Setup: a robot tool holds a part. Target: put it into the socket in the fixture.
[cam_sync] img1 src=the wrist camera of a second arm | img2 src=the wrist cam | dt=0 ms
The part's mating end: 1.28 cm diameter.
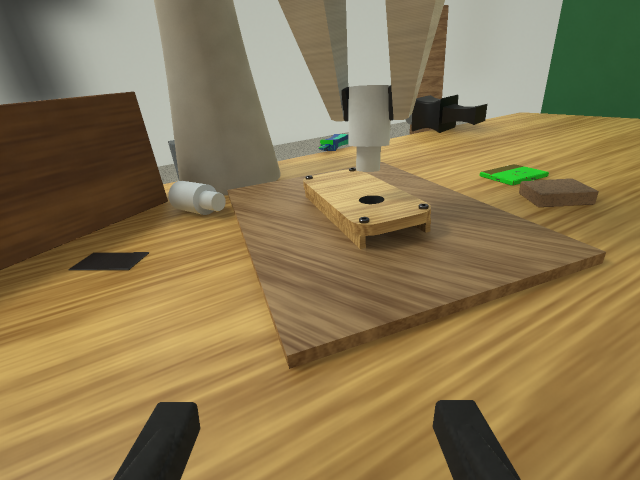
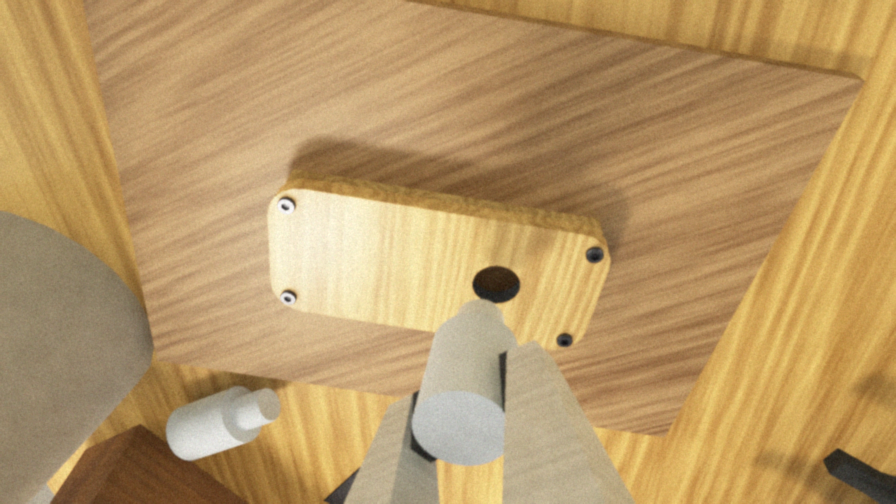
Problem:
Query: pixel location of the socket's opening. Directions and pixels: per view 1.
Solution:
(371, 199)
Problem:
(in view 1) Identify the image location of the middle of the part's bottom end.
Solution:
(367, 170)
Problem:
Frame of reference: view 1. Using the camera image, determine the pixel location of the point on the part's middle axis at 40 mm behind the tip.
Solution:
(370, 89)
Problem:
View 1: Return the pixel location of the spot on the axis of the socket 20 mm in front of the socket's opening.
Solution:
(370, 163)
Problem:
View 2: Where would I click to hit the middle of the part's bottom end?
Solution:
(480, 317)
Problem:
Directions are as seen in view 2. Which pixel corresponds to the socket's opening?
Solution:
(496, 285)
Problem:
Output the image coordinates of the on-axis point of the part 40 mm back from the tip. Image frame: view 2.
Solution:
(462, 426)
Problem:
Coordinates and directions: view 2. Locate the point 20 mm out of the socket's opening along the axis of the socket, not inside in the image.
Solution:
(495, 332)
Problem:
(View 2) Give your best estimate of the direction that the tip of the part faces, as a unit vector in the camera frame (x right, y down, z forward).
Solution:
[0.13, -0.49, 0.86]
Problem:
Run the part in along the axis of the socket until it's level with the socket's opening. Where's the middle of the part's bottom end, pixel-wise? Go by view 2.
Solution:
(482, 282)
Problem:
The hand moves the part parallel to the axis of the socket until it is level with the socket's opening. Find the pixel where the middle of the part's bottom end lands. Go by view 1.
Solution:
(368, 197)
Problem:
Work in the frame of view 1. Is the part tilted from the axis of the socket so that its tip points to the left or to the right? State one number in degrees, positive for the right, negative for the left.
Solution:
-3
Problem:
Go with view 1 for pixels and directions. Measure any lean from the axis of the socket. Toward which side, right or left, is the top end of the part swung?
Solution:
right
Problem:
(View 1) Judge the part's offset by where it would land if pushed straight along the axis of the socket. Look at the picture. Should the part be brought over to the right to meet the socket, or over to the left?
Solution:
right
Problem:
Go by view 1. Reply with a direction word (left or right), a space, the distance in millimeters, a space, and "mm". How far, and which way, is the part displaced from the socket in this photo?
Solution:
left 1.7 mm
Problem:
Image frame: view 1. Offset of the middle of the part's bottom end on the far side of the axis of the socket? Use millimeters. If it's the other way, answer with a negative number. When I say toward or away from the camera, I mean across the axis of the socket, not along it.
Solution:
+3.8
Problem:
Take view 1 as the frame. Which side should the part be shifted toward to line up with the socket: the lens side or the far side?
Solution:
the lens side
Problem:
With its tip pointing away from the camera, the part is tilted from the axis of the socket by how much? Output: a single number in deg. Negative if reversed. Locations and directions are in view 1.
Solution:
-7
